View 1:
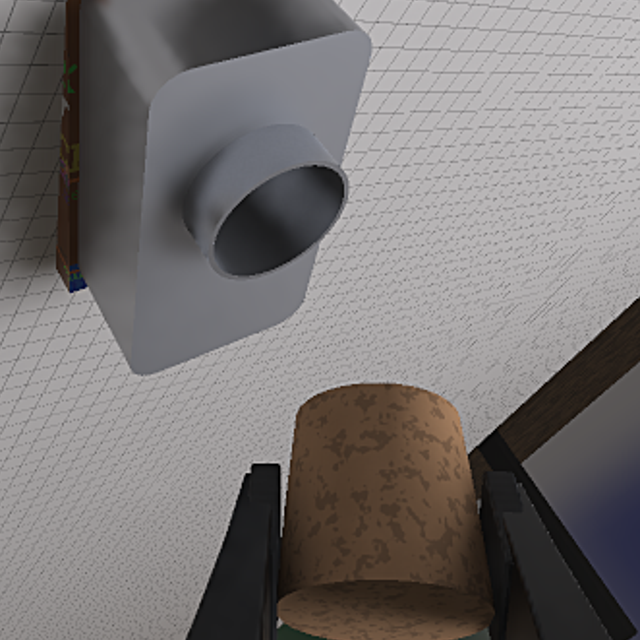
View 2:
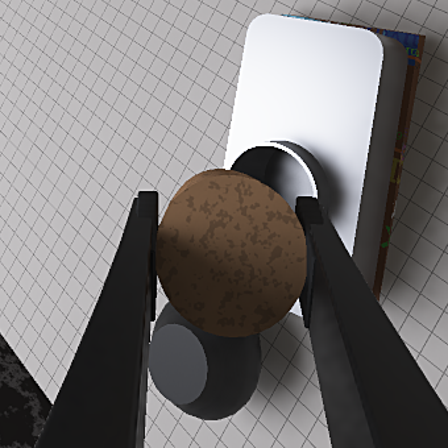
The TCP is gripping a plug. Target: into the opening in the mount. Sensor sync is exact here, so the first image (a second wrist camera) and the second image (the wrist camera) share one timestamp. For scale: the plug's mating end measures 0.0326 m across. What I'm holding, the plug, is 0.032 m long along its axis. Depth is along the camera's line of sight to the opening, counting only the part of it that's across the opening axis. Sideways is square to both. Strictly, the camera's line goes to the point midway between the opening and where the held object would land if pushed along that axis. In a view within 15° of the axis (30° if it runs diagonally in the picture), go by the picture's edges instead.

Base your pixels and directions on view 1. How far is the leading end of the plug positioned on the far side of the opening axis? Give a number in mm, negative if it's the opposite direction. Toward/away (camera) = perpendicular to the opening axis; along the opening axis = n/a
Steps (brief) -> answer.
View 1: leading end at (376, 421), opening at (280, 222)
View 2: leading end at (221, 224), opening at (268, 194)
Let g be the gap along the axis, d the offset away from view 1's camera, and s the offset to the right in view 1
s ≈ -7.2 mm
In view 1 it looks 39.2 mm out along the axis: 0.85 g + 0.52 d + 0.01 s = 39.2
In view 2 it looks 4.3 mm across the axis (down is positive): -1.0 d = 4.3
Solving: g = 48.8 mm, d = -4.3 mm
=> -4.3
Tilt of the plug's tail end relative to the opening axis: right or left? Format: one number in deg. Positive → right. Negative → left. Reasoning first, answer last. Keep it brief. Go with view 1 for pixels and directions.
Leading end at (376, 421)
30 mm back along its center line: (383, 599)
If it were straight, that would be at (481, 573)
The difference has a component of 94.3 px left
At about 6.25 px/mm, that's 94.3 / 6.25 = 15.1 mm
Its tail end leans asin(15.1 / 30) = 30° that way, so its leading end points right
=> -30
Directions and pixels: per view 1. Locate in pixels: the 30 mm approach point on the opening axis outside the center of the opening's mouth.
(357, 327)
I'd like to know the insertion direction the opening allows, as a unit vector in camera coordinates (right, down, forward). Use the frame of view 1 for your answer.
[-0.49, -0.64, 0.59]
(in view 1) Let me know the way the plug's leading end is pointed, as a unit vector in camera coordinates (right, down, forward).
[0.05, -0.74, 0.67]
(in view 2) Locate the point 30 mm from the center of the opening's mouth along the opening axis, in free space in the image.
(227, 205)
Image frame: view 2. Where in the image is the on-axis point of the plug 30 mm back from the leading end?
(229, 251)
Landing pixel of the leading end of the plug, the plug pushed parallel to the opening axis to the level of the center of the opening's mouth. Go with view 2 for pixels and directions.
(290, 202)
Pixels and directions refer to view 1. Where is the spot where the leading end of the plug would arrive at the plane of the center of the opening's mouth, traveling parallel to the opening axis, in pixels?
(247, 233)
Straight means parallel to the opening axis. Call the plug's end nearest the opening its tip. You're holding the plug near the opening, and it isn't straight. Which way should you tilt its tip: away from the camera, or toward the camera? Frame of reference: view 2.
toward
